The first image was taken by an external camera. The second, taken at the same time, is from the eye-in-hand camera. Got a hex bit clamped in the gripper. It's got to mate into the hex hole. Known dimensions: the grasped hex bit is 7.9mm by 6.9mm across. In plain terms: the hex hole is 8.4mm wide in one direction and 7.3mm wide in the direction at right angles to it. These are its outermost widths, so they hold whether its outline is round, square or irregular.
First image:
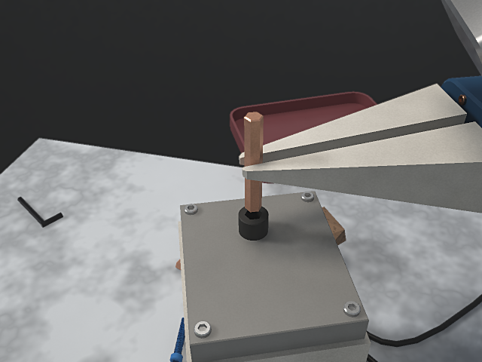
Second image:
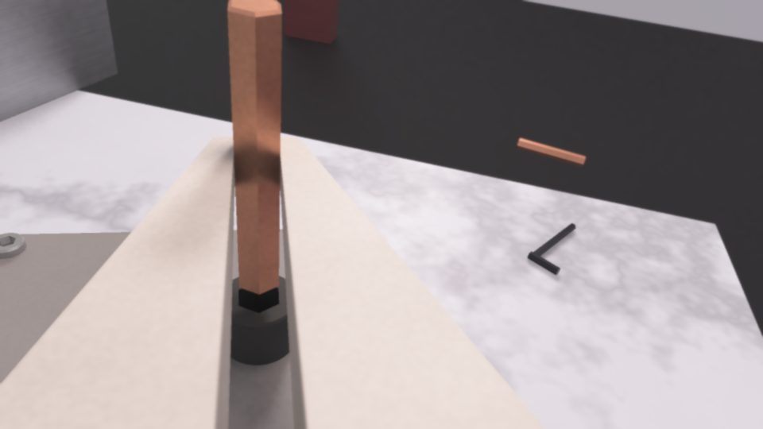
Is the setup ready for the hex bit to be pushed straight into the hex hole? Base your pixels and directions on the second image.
Yes. It's lined up and straight, so slide it straight in.

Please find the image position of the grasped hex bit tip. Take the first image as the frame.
(253, 207)

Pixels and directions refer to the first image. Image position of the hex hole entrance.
(253, 213)

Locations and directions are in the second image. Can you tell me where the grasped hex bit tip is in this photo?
(259, 280)

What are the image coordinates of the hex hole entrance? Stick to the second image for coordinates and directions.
(258, 296)

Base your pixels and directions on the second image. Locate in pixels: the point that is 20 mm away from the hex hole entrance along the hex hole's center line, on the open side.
(257, 207)

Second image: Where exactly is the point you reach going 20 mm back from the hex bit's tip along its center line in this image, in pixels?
(257, 188)

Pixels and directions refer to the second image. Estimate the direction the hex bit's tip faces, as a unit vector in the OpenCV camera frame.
[-0.11, 0.81, 0.58]

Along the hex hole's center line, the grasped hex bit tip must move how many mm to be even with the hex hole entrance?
4 mm

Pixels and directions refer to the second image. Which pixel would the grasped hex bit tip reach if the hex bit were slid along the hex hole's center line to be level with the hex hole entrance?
(259, 296)

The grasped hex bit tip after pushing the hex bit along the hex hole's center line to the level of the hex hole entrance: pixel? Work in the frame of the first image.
(253, 213)
